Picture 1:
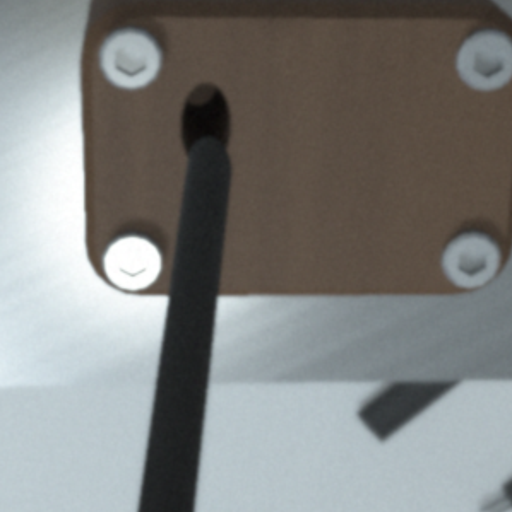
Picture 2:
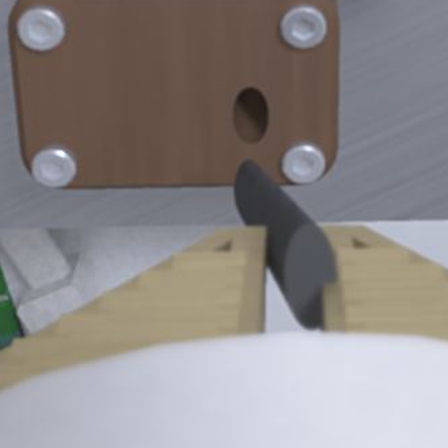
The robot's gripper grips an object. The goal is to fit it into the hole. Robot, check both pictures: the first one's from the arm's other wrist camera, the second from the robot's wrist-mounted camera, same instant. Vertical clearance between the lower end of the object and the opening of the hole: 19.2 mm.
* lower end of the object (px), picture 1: [209, 170]
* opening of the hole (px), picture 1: [205, 126]
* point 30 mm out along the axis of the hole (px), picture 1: [219, 223]
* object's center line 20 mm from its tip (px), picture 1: [189, 330]
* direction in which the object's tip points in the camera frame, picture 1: [0.07, -0.71, 0.70]
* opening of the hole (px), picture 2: [250, 115]
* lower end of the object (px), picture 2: [249, 191]
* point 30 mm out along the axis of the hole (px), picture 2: [243, 228]
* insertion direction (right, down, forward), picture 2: [-0.07, -0.35, 0.93]
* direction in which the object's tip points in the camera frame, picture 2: [-0.19, 0.08, 0.98]
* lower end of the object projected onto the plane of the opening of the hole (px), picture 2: [253, 123]
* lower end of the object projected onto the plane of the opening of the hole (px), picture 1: [202, 114]

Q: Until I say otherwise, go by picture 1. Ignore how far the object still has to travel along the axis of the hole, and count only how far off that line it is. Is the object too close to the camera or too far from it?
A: Too close

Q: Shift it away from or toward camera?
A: Away

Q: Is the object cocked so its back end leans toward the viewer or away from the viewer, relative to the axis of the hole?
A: away

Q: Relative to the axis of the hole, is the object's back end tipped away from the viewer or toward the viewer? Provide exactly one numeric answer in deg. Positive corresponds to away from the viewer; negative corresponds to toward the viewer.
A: 24

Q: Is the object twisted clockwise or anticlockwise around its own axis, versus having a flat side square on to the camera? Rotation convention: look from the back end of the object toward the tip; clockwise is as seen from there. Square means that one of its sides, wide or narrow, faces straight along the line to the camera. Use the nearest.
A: anticlockwise

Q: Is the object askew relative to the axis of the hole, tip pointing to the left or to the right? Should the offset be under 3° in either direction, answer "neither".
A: right

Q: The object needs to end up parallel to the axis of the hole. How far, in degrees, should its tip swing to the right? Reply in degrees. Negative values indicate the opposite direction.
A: -10
